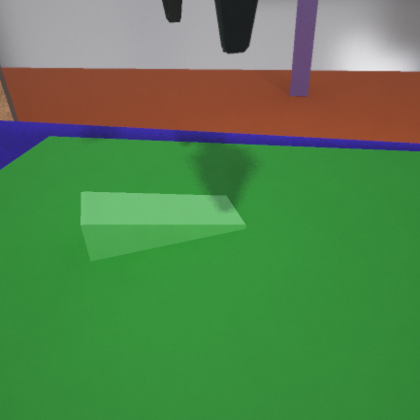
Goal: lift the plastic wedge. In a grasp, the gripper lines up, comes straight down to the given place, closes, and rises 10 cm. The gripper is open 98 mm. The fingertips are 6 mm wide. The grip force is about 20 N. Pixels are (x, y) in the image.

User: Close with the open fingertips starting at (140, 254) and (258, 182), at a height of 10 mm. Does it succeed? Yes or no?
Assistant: No
